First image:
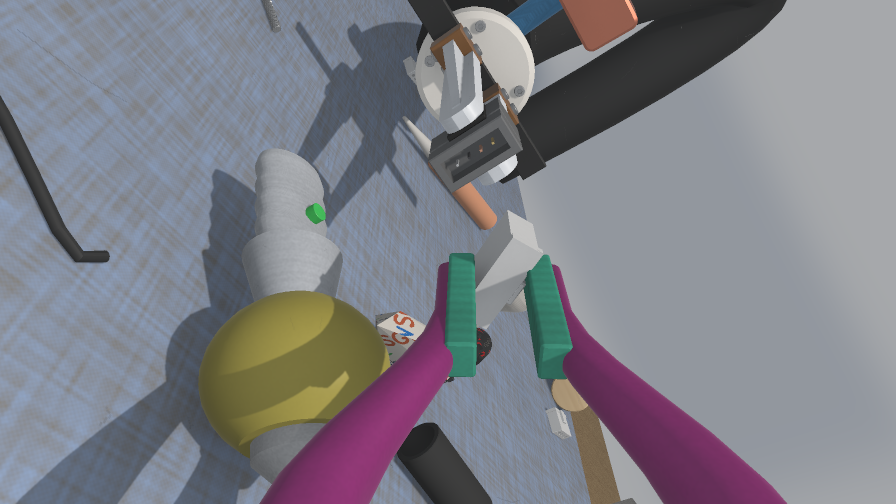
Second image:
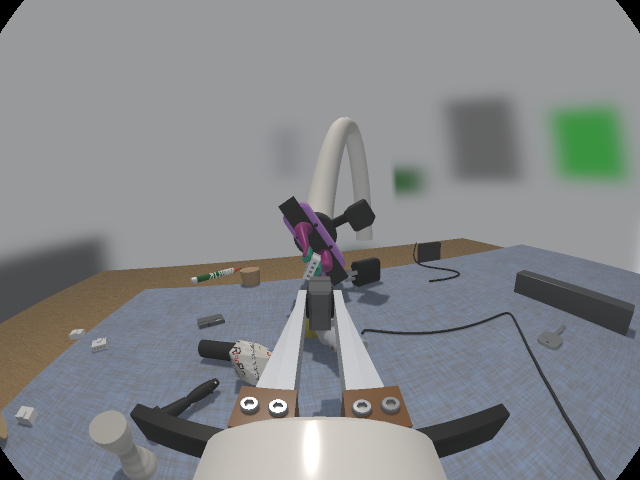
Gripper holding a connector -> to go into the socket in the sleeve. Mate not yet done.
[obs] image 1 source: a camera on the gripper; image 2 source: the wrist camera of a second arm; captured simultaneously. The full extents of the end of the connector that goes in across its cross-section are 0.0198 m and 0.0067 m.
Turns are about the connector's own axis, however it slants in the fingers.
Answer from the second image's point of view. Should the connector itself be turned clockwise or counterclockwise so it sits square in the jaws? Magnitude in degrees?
clockwise, 30°
